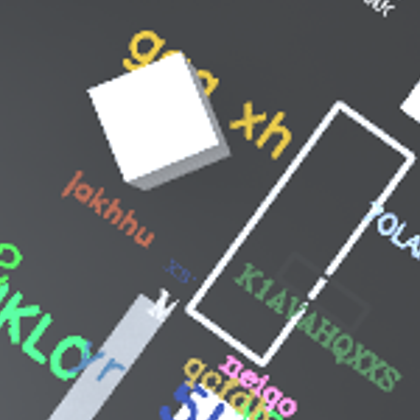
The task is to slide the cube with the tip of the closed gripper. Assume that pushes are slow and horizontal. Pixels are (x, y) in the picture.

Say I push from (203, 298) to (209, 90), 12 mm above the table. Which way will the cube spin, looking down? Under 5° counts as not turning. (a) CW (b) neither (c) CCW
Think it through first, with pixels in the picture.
In the picture, it goes mostly up.
The center of mass is at (162, 123).
The push's line passes right of the center of mass.
Pushing up, right of the center of mass, turns it counterclockwise.
Answer: c
